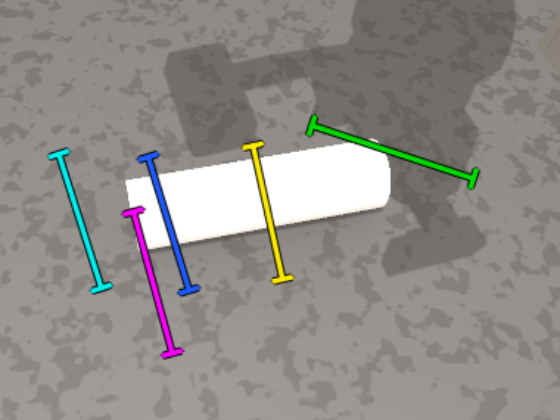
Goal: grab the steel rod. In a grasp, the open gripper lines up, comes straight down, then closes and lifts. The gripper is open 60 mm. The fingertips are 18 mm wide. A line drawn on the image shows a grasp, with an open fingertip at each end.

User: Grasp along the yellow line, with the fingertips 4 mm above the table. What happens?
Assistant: It's held firmly, and lifts cleanly.
